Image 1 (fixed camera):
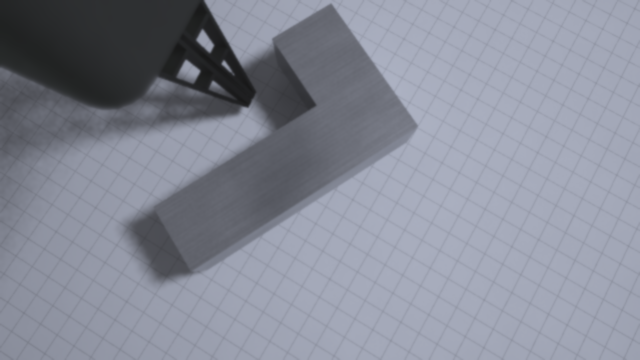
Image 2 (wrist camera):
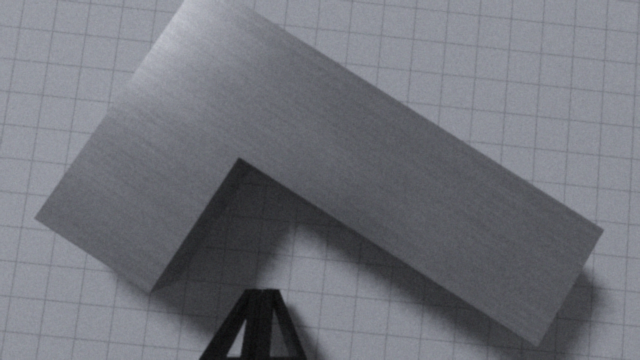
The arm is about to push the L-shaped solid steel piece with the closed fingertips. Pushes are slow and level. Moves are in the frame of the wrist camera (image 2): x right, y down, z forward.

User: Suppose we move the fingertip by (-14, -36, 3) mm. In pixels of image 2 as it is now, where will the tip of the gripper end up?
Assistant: (203, 144)

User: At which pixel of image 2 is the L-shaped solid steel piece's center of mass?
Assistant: (308, 171)

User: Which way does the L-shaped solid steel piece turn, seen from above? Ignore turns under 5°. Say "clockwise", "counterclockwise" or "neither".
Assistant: clockwise
